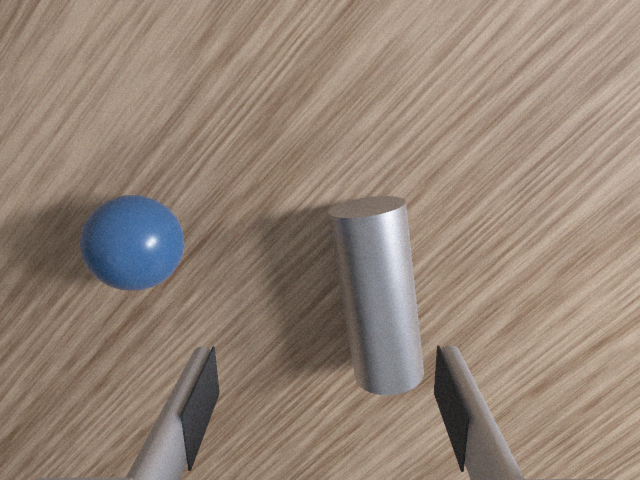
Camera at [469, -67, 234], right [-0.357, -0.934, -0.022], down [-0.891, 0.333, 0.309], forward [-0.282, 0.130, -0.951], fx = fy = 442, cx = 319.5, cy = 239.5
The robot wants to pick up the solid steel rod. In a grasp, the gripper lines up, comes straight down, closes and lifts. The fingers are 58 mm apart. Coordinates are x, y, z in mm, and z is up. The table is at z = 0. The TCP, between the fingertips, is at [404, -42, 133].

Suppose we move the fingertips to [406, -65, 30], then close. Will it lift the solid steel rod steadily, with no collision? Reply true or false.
false
